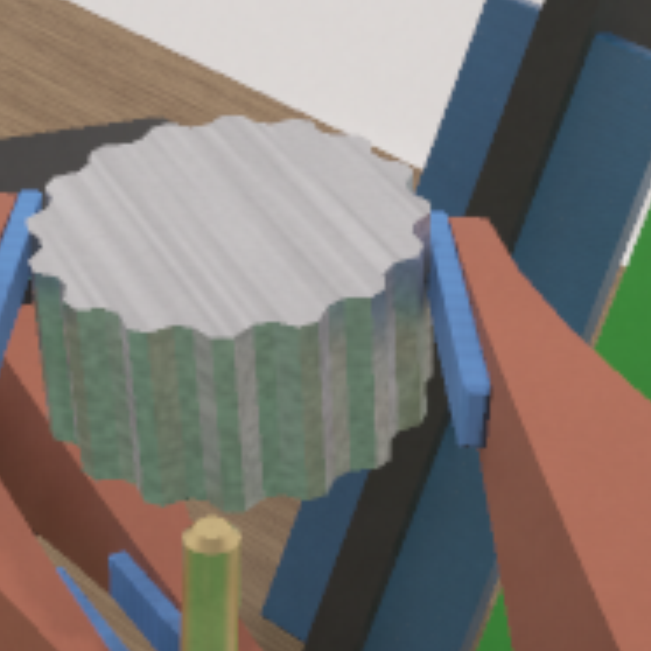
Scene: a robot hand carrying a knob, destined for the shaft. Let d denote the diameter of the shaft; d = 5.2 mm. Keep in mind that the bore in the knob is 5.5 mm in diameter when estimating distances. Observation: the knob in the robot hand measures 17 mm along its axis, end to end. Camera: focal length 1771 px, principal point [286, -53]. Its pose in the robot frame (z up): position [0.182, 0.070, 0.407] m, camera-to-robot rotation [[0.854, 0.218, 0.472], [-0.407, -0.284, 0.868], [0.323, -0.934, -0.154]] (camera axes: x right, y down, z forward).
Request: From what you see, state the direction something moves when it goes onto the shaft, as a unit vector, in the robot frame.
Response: [0.31, -0.02, -0.95]
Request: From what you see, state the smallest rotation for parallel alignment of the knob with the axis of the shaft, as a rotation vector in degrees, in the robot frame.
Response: [-5, 7, -2]
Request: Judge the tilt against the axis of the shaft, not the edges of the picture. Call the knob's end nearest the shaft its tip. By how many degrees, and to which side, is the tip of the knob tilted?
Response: 5° to the right
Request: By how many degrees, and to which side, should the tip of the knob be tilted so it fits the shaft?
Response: 5° to the left
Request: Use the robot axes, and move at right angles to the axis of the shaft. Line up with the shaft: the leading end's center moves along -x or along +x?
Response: -x
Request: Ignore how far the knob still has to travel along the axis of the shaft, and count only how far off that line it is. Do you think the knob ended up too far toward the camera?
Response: No
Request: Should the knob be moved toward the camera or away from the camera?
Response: toward the camera
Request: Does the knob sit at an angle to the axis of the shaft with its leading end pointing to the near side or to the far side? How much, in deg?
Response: 8° to the far side
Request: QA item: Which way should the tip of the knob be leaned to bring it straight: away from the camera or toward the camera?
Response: The tip should be leaned 8° toward the camera.
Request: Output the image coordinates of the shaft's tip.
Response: [211, 527]
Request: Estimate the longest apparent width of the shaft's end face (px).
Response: 37
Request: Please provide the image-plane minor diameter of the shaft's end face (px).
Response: 22
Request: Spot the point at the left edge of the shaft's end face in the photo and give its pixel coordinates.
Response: [193, 527]
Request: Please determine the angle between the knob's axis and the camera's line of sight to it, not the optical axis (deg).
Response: 53
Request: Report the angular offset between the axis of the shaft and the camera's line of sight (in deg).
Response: 56
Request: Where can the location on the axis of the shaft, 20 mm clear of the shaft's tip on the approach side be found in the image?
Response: [216, 325]
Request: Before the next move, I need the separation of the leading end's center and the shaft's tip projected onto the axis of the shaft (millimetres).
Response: 14.5
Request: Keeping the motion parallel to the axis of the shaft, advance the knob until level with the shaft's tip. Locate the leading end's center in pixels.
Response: [234, 521]
